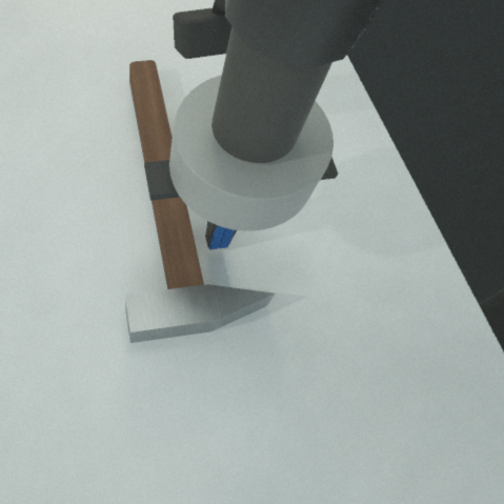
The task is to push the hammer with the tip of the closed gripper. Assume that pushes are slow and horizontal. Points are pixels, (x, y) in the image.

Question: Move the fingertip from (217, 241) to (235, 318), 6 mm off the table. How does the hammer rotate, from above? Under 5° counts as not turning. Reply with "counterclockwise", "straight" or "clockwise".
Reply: clockwise
